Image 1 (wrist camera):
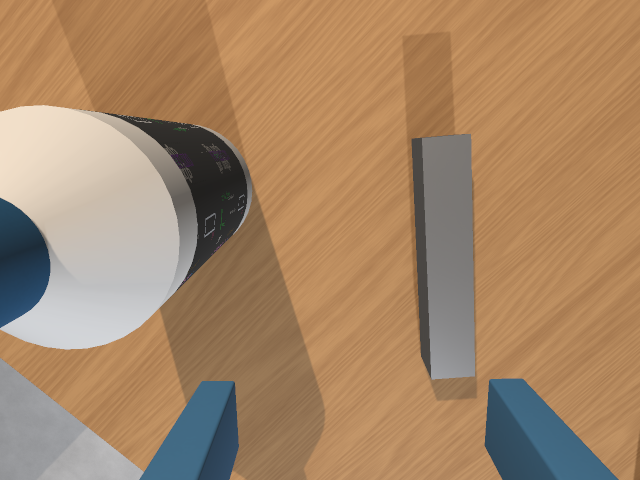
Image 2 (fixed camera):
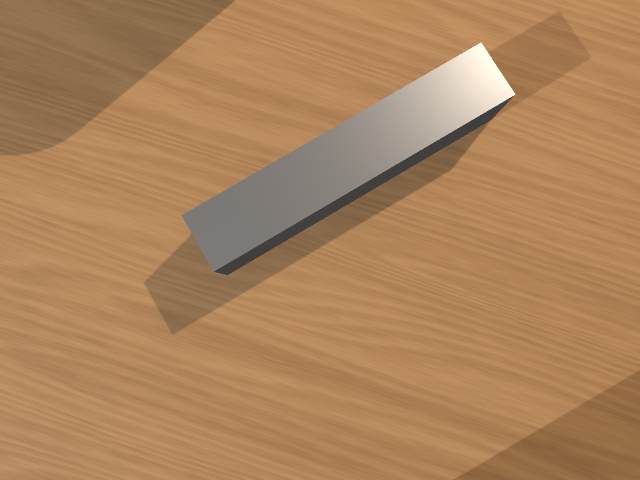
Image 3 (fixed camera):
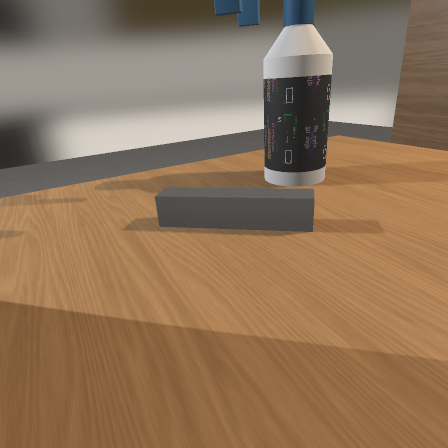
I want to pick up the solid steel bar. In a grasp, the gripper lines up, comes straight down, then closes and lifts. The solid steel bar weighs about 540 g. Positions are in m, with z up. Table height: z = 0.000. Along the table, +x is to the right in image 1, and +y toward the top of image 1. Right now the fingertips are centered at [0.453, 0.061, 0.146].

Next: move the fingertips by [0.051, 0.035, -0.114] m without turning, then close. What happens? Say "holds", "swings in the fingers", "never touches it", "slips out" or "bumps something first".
never touches it

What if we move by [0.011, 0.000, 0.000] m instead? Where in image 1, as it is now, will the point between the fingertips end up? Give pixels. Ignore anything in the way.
[408, 414]

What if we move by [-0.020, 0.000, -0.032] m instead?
[283, 350]

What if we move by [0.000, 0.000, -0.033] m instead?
[354, 349]

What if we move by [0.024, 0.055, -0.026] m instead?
[452, 159]
